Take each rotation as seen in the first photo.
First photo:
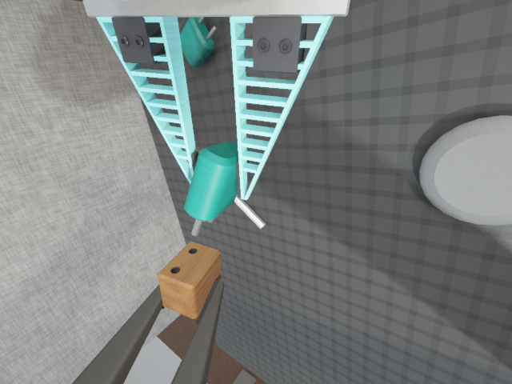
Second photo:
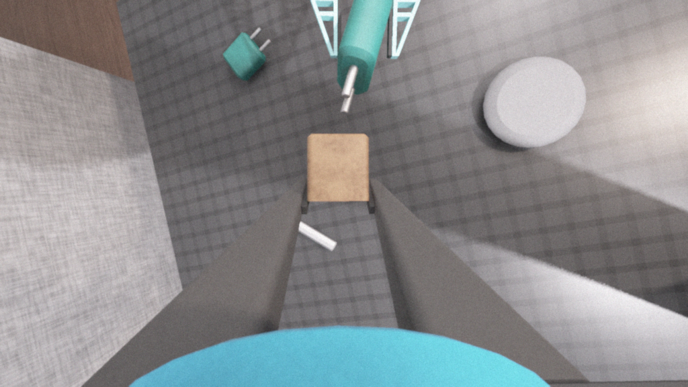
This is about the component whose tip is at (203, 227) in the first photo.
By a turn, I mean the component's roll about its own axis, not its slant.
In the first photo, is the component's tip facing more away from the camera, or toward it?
Away
